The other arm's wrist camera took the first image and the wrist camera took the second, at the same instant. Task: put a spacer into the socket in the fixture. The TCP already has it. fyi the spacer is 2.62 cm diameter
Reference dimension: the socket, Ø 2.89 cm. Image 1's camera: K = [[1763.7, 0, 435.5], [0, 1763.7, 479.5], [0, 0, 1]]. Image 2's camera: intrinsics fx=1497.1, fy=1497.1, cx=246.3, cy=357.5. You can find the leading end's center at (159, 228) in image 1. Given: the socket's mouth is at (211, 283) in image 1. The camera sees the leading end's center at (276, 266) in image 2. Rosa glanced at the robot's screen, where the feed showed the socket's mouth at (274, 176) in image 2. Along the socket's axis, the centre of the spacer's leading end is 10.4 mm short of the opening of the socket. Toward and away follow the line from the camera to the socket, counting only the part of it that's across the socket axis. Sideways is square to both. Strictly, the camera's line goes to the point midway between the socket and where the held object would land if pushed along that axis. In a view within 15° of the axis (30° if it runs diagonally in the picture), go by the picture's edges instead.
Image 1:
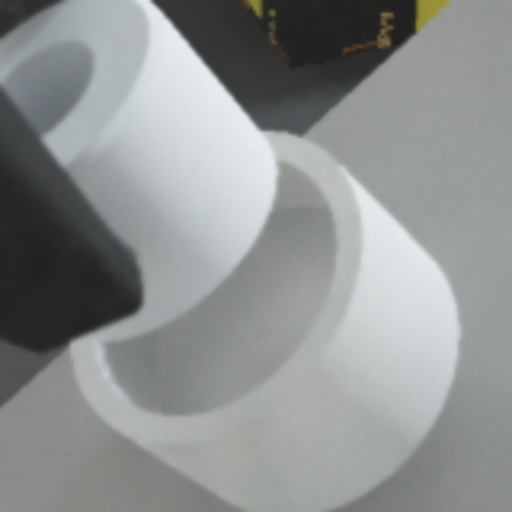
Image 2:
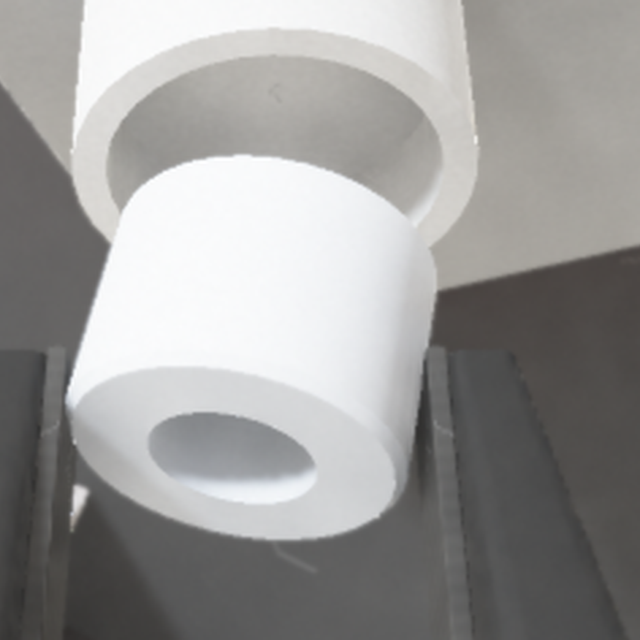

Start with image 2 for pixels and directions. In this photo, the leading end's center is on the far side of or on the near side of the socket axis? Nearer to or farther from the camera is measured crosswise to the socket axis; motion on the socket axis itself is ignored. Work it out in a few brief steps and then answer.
Image 2: leading end at (276, 266), socket at (274, 176)
Image 1: leading end at (159, 228), socket at (211, 283)
Let g be the gap along the axis, d the offset away from image 2's camera, and s the offset to the right in image 2
s ≈ 0.0 mm
In image 2 it looks 7.2 mm out along the axis: 0.76 g + 0.65 d = 7.2
In image 1 it looks -0.9 mm across the axis (down is positive): 0.84 d + 0.54 s = -0.9
Solving: g = 10.4 mm, d = -1.1 mm
Final answer: Near side

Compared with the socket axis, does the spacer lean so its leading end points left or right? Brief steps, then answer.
Leading end at (276, 266)
10 mm back along its center line: (252, 366)
If it were straight, that would be at (277, 368)
The difference has a component of 24.6 px left
At about 12.89 px/mm, that's 24.6 / 12.89 = 1.9 mm
Its tail end leans asin(1.9 / 10) = 11° that way, so its leading end points right
Final answer: Right
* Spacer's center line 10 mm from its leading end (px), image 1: (94, 159)
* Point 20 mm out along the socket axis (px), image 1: (87, 182)
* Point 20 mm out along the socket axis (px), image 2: (277, 372)
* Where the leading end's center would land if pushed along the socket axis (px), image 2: (274, 168)
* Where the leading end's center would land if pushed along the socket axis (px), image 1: (219, 278)

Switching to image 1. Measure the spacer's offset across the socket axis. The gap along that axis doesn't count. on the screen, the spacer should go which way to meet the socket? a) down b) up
a

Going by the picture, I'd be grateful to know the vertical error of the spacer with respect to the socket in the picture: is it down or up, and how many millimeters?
Up, 0.9 mm
